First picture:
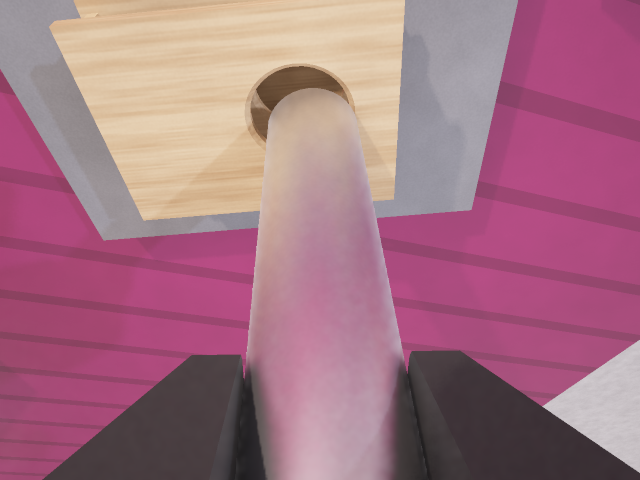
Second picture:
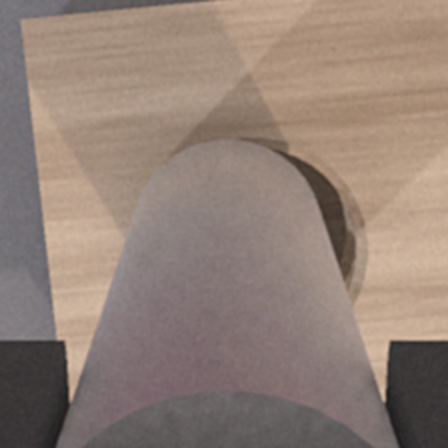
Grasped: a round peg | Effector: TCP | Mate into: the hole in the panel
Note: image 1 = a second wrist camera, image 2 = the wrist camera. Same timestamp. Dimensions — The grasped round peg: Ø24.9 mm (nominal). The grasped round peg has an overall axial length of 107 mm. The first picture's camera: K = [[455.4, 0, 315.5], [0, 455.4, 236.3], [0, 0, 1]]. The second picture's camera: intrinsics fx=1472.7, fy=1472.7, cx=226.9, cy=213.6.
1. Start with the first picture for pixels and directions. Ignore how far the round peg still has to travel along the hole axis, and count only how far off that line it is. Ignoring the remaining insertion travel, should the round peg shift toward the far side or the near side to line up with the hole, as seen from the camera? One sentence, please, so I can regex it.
It should shift toward the near side.
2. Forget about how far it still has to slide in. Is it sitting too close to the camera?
No
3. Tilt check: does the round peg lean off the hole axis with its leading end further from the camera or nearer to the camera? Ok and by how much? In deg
further, 3°
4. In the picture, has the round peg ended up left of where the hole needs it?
No
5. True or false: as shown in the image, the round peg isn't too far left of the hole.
True
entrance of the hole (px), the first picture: [300, 116]
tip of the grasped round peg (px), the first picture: [312, 130]
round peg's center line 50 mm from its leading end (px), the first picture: [319, 258]
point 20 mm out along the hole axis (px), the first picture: [301, 159]
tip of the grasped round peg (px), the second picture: [227, 233]
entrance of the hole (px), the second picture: [253, 252]
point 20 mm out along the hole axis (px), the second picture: [255, 278]
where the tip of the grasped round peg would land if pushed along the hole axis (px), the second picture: [227, 230]
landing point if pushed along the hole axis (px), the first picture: [312, 125]
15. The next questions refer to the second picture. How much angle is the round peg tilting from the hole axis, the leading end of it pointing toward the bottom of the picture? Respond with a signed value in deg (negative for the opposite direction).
-3
